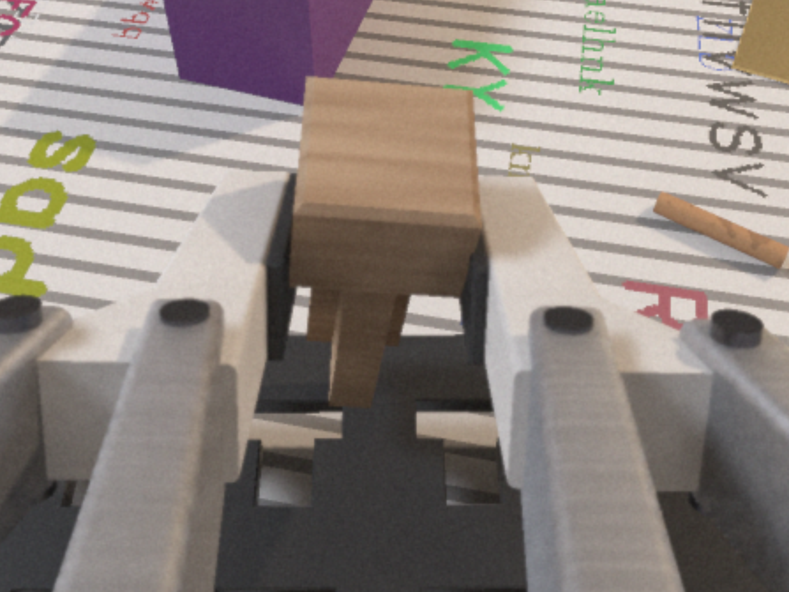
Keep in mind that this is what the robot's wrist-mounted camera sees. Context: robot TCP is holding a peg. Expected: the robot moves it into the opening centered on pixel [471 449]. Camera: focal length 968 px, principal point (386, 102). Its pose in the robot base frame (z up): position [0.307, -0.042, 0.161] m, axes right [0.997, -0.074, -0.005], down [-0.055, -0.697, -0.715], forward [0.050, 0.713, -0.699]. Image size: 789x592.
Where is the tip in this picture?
(351, 362)

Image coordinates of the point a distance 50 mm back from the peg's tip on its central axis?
(387, 156)

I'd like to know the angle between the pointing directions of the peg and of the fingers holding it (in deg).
58°

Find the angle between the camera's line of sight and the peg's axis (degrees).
27°

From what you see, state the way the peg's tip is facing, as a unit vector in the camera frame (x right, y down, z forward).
[-0.11, 0.67, 0.74]

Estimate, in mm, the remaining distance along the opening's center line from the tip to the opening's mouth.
9 mm

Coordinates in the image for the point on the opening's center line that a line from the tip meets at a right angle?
(474, 420)

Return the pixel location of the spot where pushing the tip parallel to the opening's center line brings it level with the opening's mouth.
(353, 392)

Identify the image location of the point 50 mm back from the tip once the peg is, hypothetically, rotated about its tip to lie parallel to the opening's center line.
(338, 134)

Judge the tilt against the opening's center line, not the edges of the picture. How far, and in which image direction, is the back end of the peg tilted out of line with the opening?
7° to the right

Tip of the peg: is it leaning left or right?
Left.

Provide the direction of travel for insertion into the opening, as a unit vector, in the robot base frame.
[0.00, 0.00, -1.00]

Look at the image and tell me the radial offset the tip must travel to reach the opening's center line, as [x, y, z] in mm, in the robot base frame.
[17.4, -10.9, 0.0]

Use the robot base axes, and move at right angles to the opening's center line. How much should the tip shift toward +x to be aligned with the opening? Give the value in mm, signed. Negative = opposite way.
17

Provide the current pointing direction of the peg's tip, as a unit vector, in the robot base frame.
[-0.11, 0.07, -0.99]

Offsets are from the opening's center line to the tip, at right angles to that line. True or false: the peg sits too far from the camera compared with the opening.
True

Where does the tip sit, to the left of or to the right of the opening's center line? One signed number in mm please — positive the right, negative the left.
-19

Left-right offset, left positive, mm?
19 mm

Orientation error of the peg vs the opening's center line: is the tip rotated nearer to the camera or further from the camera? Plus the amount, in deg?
Further, 3°

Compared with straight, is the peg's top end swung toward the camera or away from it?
The top end is swung toward the camera.

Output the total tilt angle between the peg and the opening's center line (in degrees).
7°
